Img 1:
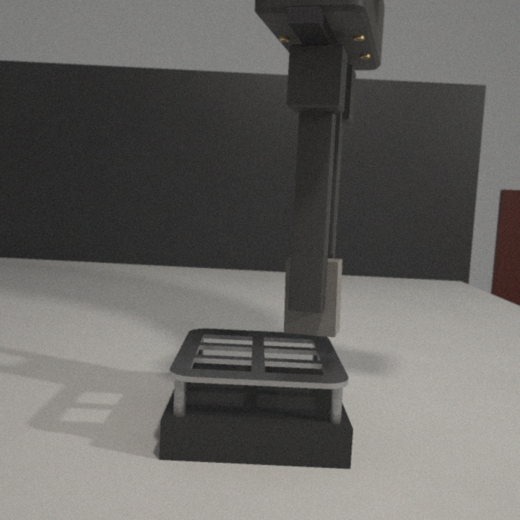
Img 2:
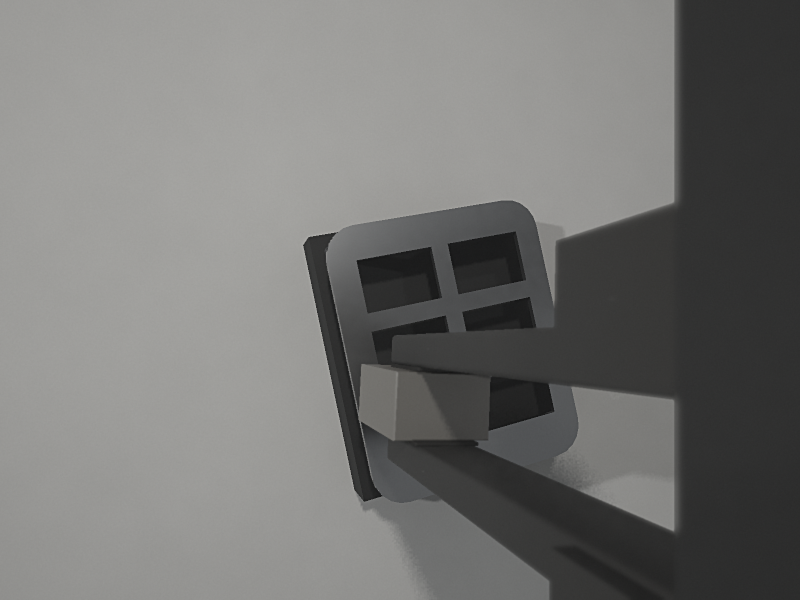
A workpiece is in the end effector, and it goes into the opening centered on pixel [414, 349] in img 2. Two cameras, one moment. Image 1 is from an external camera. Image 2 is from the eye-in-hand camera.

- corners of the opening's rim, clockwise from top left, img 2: [371, 331], [445, 315], [456, 366], [382, 385]

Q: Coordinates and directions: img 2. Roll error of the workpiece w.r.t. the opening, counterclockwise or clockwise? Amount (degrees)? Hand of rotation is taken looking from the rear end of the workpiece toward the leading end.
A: clockwise, 14.9°

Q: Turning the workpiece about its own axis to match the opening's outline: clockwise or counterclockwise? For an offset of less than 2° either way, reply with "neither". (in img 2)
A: counterclockwise
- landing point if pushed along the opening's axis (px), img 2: [392, 390]
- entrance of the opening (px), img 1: [291, 354]
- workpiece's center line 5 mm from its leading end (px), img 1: [312, 322]
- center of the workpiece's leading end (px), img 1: [312, 332]

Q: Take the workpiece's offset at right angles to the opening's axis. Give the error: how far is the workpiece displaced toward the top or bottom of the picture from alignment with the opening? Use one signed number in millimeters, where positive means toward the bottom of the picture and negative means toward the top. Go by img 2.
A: +14.3 mm

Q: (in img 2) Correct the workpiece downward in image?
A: No

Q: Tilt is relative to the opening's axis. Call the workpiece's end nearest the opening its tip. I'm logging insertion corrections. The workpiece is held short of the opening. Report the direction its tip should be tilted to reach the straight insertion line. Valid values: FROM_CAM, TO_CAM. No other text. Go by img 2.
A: FROM_CAM

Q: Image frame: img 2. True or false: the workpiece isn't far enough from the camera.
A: True

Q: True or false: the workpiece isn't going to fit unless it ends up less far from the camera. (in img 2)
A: False
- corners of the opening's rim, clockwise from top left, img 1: [264, 348], [316, 350], [320, 360], [264, 357]
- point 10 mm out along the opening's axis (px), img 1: [292, 334]
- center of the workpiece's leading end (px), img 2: [399, 392]
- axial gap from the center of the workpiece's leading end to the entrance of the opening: 0.89 cm
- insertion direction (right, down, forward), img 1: [-0.05, 0.99, 0.10]
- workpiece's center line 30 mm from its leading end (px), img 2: [433, 403]
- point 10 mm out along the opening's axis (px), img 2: [424, 349]

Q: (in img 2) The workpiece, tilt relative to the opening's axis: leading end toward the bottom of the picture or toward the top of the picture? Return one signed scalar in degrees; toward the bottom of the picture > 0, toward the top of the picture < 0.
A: -0.6
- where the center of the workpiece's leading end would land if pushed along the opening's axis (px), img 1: [311, 349]

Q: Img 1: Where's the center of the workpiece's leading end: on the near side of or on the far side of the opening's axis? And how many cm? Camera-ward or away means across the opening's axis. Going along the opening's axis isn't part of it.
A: far side, 1.21 cm

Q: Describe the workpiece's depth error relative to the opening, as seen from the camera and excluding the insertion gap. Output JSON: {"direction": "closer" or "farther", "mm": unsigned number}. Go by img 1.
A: {"direction": "farther", "mm": 12.1}
